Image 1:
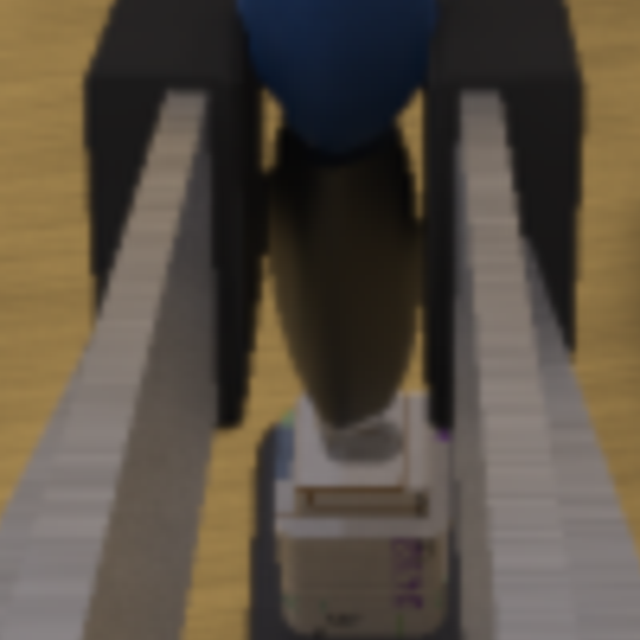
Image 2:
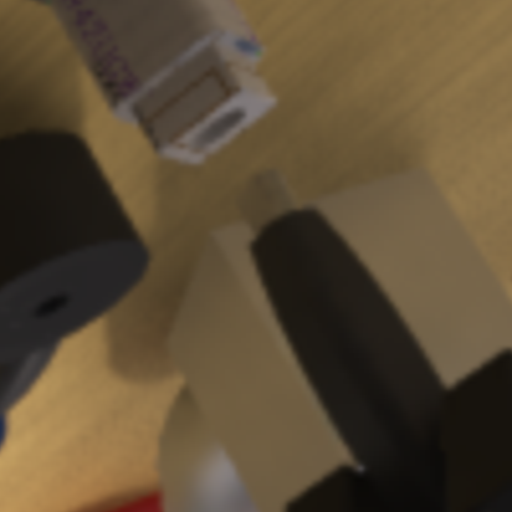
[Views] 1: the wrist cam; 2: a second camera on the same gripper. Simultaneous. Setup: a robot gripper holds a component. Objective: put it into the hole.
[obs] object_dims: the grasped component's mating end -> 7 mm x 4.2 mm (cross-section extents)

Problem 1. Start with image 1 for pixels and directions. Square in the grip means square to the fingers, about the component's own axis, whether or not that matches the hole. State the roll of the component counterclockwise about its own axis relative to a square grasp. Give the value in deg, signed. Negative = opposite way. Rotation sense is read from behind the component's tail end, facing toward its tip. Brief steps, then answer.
Across its tip, its midline runs from (315, 429) to (384, 398)
Square in the fingers, that would run from (311, 413) to (388, 413)
So it's rolled about 27° counterclockwise
=> +27

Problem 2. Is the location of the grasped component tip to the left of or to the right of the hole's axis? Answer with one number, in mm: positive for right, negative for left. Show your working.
Tip at (350, 413), hole at (362, 440)
Gap along the axis ≈ 9.2 mm
Pushed straight in, it lands at (351, 456)
Its miss has a component of 11.5 px left
Scale that way ≈ 10.55 px/mm
Offset = 11.5 / 10.55 = 1.1 mm
=> -1.1

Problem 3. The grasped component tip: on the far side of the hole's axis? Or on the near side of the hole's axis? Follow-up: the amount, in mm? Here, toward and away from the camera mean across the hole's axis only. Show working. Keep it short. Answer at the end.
Image 1: tip at (350, 413), hole at (362, 440)
Image 2: tip at (257, 185), hole at (218, 129)
Let g be the gap along the axis, d the offset away from image 1's camera, and s the offset to the right in image 1
s ≈ -1.1 mm
In image 1 it looks 2.5 mm out along the axis: 0.42 g + 0.91 d + 0.01 s = 2.5
In image 2 it looks 7.8 mm out along the axis: 0.92 g + 0.36 d + 0.13 s = 7.8
Solving: g = 9.2 mm, d = -1.5 mm
=> Near side, 1.5 mm

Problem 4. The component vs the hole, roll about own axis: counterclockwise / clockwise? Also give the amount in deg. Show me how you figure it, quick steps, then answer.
Across its tip, its midline runs from (315, 429) to (384, 398)
Matched to the hole, that would run from (311, 413) to (388, 413)
So it's rolled about 27° counterclockwise
=> Counterclockwise, 27°

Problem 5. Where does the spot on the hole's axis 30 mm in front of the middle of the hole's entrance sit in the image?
(358, 287)

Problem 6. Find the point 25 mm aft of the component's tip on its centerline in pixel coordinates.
(345, 279)

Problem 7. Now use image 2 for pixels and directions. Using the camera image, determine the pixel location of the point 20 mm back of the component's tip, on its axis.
(345, 332)

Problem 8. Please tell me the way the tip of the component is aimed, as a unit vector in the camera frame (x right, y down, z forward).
[-0.51, -0.79, 0.34]

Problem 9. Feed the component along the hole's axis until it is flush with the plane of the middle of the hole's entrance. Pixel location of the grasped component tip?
(218, 121)

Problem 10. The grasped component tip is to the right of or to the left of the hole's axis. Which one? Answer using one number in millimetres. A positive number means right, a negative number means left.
+0.5
